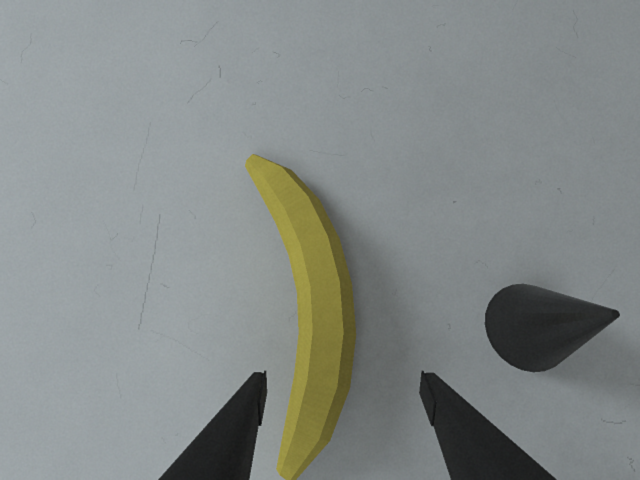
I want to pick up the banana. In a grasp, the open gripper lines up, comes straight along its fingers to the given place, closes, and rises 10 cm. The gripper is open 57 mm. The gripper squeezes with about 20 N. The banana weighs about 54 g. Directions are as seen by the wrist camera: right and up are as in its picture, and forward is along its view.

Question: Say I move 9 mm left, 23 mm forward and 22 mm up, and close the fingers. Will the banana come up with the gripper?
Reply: No.

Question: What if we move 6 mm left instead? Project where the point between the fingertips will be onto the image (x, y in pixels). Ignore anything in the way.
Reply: (327, 381)

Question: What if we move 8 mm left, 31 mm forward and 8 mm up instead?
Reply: (321, 338)

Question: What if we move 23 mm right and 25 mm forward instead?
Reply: (393, 360)

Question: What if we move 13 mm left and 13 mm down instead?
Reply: (307, 417)

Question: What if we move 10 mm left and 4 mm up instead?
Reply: (317, 371)

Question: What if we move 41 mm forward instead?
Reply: (338, 350)

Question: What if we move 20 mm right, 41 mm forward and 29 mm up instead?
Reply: (380, 288)
